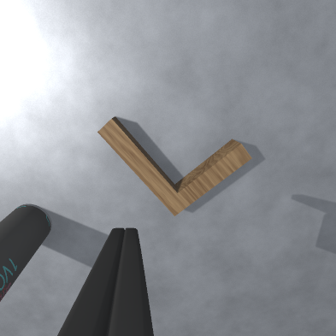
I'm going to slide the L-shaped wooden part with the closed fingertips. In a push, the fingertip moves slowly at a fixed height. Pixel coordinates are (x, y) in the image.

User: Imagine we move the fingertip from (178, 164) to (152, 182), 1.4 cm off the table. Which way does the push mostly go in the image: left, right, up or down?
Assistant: left

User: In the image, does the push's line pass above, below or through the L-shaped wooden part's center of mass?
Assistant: Through it

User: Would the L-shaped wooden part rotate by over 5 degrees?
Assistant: No.
